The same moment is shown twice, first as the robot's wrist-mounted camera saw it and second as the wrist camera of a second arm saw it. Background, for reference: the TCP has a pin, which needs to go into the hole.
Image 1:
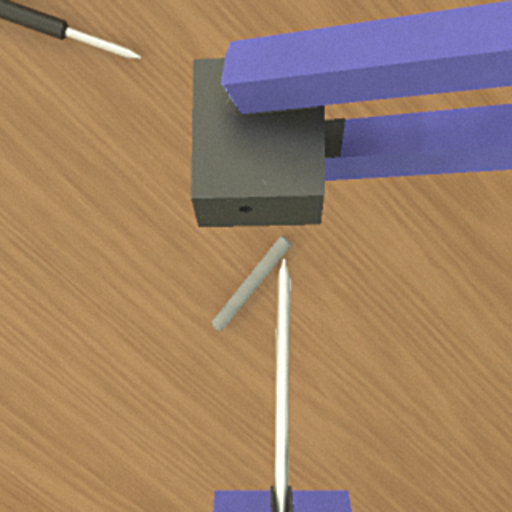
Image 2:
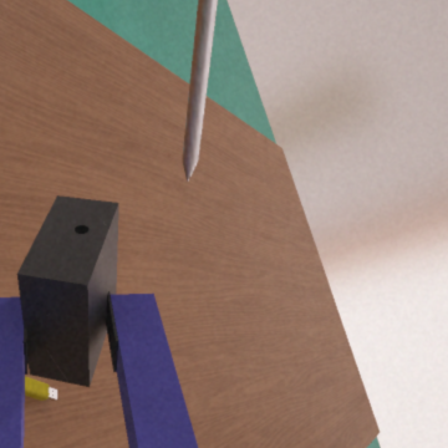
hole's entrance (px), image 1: (245, 209)
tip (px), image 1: (284, 259)
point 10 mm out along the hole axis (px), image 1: (245, 251)
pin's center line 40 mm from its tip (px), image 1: (281, 464)
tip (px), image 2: (187, 180)
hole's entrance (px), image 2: (81, 229)
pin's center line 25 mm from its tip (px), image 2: (204, 32)
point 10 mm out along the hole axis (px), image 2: (80, 190)
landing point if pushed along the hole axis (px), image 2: (176, 269)
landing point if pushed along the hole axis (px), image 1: (284, 157)

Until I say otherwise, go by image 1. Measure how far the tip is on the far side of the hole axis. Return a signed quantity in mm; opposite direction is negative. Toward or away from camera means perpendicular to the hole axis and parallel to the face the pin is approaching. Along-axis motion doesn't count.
-22

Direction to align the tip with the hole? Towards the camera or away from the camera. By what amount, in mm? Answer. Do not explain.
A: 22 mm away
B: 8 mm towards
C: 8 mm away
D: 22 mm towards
A

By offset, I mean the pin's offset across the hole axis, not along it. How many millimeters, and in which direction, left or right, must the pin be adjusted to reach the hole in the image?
8 mm, left

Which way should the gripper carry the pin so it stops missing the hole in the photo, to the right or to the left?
It should carry it to the left.

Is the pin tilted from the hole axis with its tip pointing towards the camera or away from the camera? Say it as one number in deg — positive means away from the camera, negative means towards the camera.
-1
